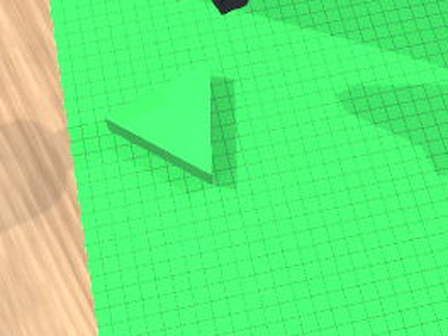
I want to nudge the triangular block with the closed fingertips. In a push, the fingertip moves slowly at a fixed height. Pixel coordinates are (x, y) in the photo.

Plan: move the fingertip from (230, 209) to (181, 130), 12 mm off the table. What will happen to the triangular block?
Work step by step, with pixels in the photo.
In the photo, it goes mostly up.
The center of mass is at (176, 122).
The push's line passes through the center of mass.
Pushing up, through the center of mass, slides it with almost no turn.
Answer: It slides along with almost no turn.
